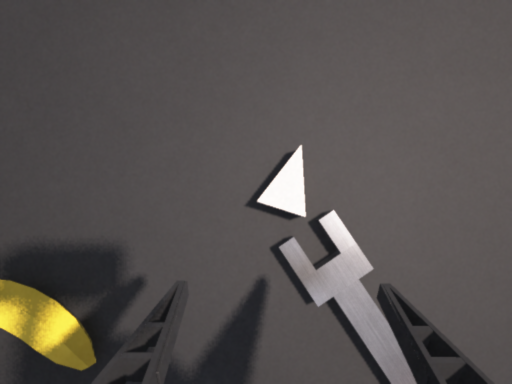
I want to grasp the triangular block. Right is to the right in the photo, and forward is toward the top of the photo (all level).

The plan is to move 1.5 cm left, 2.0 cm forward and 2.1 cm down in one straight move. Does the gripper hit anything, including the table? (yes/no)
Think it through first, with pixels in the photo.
Path of the gripper's tip: [282, 289] to [244, 231]
Height above the table: 8.4 cm to 6.2 cm
Nothing is in the way.
Answer: no

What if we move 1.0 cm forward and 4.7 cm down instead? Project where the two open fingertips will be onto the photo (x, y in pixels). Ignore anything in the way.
[208, 247] and [341, 249]

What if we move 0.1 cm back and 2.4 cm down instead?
[200, 276] and [356, 278]

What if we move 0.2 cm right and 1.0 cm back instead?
[192, 315] and [383, 318]

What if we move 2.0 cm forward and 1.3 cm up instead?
[180, 237] and [392, 239]
